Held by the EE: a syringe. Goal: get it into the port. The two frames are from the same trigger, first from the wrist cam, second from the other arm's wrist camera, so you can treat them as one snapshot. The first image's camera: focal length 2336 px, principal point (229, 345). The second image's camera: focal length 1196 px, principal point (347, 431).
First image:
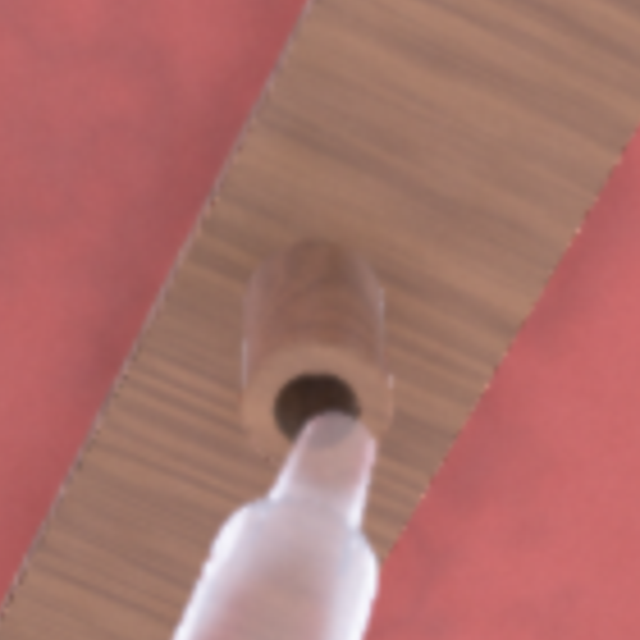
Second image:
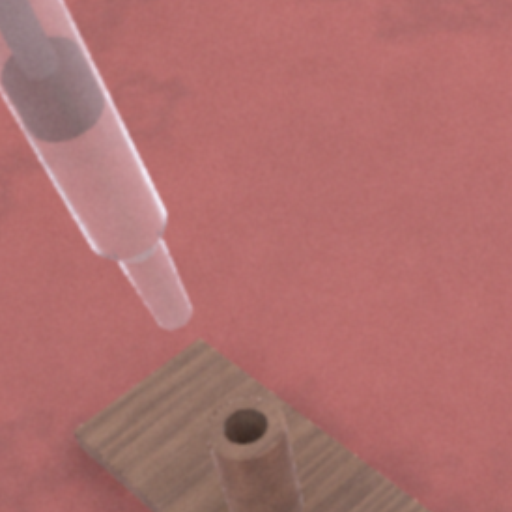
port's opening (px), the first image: (316, 410)
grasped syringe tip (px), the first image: (336, 448)
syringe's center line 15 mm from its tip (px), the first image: (299, 554)
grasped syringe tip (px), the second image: (174, 314)
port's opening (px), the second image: (245, 426)
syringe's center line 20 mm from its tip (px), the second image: (118, 209)
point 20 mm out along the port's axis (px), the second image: (218, 324)
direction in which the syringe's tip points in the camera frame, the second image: [0.19, 0.50, 0.85]
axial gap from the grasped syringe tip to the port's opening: 19.2 mm
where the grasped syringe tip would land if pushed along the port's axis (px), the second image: (203, 410)
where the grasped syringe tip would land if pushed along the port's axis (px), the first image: (331, 324)
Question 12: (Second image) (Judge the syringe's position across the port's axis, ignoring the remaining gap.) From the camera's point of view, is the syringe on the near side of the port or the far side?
The far side.
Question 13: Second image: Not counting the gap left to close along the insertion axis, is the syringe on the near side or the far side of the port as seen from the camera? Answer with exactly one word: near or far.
far
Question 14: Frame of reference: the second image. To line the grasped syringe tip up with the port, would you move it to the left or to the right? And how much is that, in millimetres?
right, 4.9 mm
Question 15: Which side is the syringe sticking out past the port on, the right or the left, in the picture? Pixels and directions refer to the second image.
left
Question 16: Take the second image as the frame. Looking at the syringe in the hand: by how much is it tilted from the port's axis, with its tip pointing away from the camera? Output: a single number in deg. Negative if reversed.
6
